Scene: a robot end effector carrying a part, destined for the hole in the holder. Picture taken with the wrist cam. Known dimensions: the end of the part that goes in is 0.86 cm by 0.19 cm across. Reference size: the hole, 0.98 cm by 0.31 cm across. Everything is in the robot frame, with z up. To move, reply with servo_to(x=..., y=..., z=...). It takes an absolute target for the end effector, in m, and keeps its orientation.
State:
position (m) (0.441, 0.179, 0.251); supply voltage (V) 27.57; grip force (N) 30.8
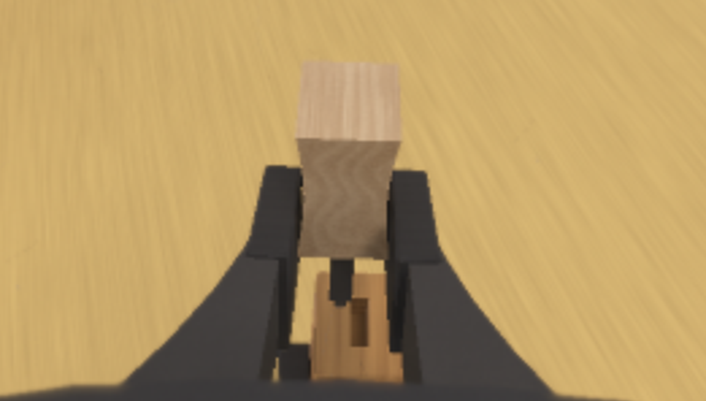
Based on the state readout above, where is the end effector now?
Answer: (0.441, 0.179, 0.251)
